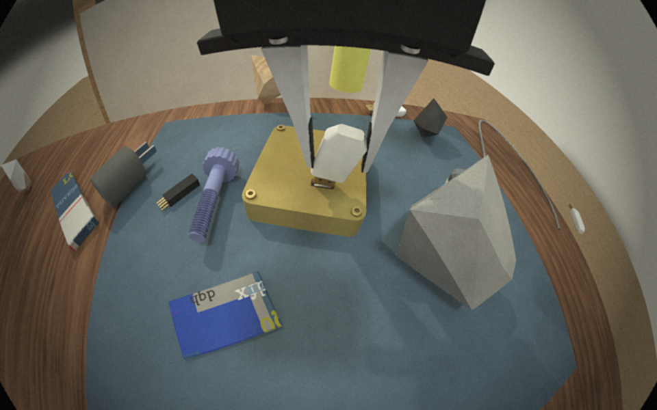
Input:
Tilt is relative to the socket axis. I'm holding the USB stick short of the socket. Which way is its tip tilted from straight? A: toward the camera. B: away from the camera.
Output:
B
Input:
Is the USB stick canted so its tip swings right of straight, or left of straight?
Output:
Left
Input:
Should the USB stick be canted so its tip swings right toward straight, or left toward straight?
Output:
Right
